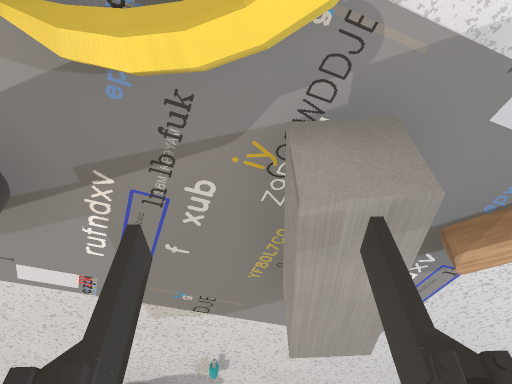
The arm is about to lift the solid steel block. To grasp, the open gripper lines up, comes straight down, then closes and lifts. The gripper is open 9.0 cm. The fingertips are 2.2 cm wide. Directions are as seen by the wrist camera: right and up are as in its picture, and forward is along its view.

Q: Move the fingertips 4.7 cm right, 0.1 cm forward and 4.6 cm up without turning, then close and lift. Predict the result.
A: The fingers miss it, and close on air.

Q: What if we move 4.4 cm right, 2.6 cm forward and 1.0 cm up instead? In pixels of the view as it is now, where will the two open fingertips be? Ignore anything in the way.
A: (254, 213) and (437, 207)

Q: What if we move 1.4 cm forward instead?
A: (156, 237) and (354, 231)

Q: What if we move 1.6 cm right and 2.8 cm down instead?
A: (185, 309) and (402, 302)
